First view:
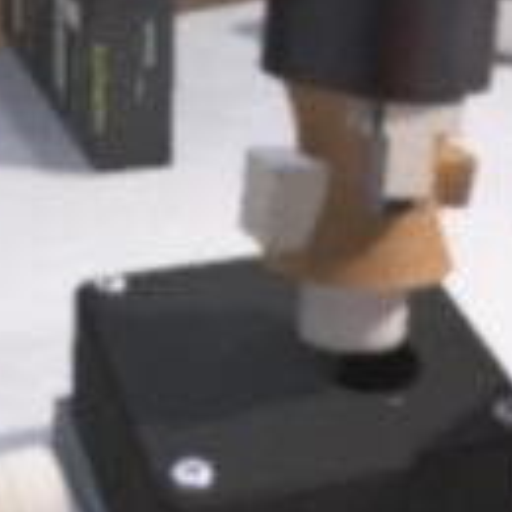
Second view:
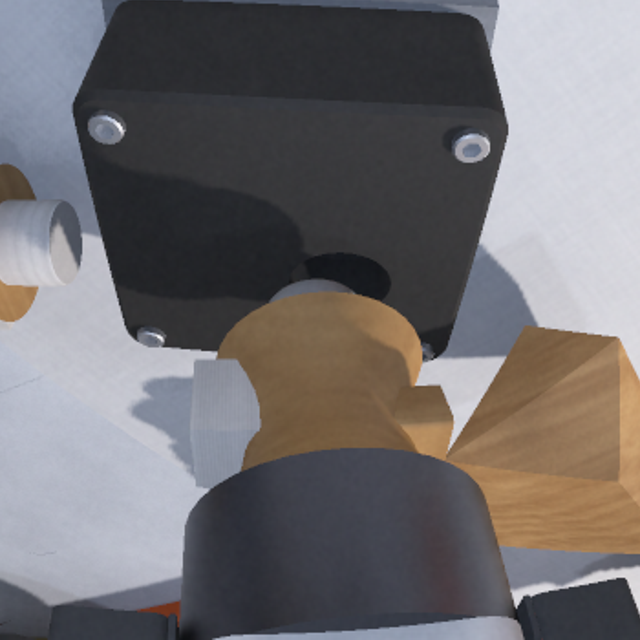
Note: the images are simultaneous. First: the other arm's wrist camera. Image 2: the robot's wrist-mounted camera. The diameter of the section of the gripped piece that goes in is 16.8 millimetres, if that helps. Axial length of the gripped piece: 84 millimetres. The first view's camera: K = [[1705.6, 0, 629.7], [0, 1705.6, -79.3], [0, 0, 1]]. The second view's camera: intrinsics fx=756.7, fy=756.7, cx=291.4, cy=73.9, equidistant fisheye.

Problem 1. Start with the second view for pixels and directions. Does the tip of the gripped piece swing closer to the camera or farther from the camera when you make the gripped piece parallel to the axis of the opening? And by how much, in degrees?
13.6° closer
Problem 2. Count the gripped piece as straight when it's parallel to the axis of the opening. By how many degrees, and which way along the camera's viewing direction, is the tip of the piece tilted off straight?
13.6° away from the camera
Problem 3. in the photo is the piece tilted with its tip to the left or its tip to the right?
left
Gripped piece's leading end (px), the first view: (350, 334)
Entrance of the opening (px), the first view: (370, 363)
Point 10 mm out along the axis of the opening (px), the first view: (375, 310)
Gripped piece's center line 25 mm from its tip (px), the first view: (365, 182)
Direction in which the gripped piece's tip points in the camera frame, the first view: [-0.11, 0.99, 0.07]
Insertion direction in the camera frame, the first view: [-0.13, 0.94, 0.32]
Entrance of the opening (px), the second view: (340, 284)
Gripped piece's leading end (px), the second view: (313, 316)
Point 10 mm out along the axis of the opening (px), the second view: (338, 333)
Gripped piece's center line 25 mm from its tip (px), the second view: (326, 433)
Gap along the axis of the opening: 6.5 mm
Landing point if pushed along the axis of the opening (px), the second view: (315, 284)
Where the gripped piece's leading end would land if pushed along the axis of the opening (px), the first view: (347, 368)
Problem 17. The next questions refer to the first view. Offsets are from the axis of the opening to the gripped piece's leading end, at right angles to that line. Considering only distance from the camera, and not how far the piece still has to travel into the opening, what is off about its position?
It is too close to the camera
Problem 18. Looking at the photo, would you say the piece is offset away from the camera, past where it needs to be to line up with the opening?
No
